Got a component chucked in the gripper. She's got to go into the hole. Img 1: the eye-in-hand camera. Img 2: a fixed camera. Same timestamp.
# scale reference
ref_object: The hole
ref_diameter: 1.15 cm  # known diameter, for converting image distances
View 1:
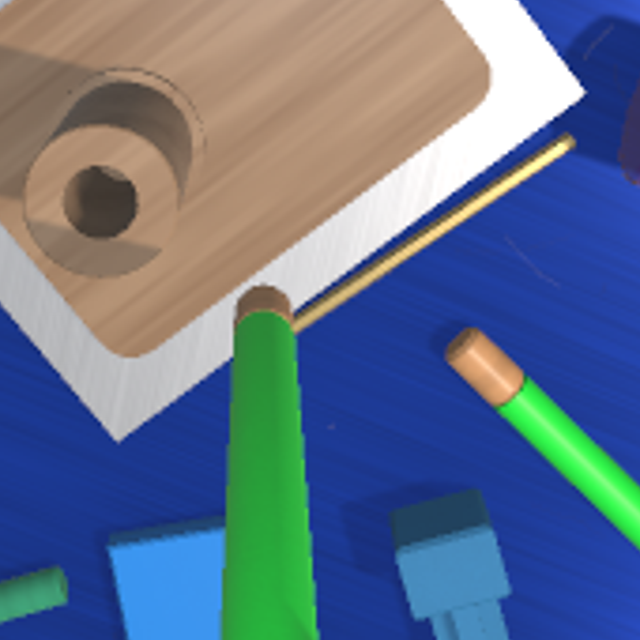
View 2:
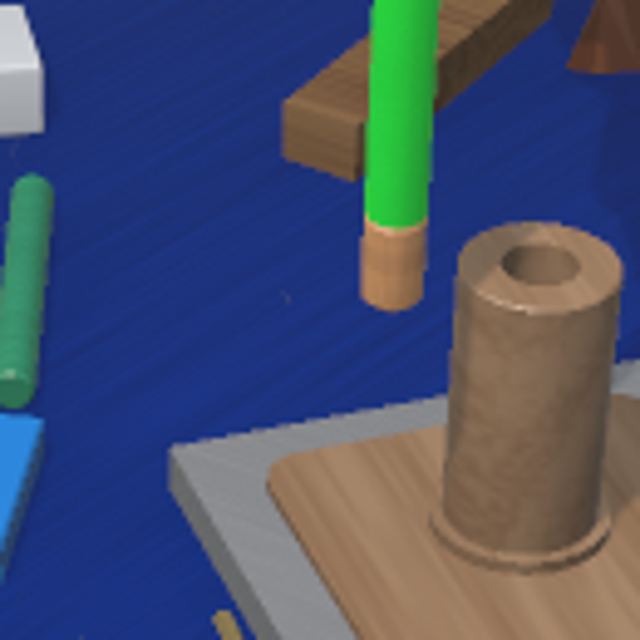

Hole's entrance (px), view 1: (100, 202)
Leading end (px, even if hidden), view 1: (263, 311)
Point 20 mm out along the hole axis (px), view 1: (85, 235)
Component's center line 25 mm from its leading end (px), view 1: (264, 365)
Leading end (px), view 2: (391, 298)
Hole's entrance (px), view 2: (540, 264)
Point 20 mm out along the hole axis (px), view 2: (550, 142)
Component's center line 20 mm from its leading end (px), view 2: (397, 172)
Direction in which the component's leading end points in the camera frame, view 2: [-0.03, 0.74, 0.67]
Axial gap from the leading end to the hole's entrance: 5.8 mm
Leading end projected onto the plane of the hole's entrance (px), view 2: (389, 333)
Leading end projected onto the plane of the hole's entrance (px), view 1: (263, 299)
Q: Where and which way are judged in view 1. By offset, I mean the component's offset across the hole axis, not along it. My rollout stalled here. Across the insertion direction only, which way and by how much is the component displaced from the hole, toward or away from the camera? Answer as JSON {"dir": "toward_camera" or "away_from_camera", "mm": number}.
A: {"dir": "away_from_camera", "mm": 9.8}
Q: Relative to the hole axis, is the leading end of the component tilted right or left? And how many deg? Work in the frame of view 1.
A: 1° left
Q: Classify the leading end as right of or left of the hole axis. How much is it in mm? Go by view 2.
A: 20.6 mm left
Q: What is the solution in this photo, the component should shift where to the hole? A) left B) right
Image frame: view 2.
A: B
